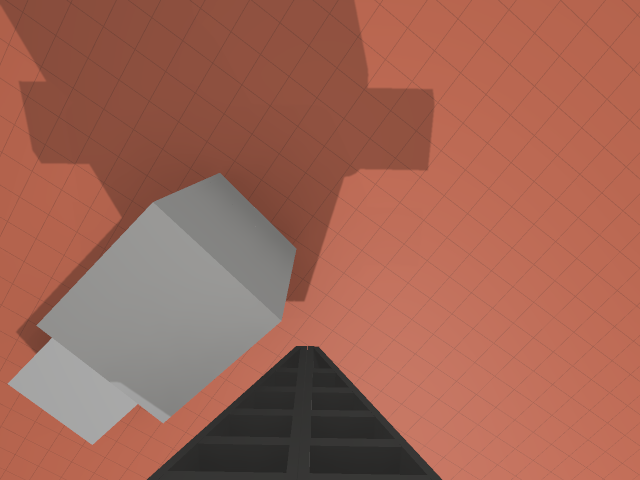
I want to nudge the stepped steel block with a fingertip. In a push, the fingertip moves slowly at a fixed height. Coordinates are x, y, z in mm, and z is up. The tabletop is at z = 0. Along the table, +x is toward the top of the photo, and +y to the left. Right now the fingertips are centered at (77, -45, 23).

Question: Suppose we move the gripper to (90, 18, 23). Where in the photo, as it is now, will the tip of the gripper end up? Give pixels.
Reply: (133, 327)

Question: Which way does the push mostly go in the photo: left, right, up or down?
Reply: left

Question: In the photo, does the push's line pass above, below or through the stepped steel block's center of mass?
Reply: Below it

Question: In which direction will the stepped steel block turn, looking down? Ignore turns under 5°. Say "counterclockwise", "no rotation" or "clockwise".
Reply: clockwise

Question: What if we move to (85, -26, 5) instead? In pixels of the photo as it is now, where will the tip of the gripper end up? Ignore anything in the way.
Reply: (263, 315)

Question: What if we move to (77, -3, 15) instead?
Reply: (203, 345)
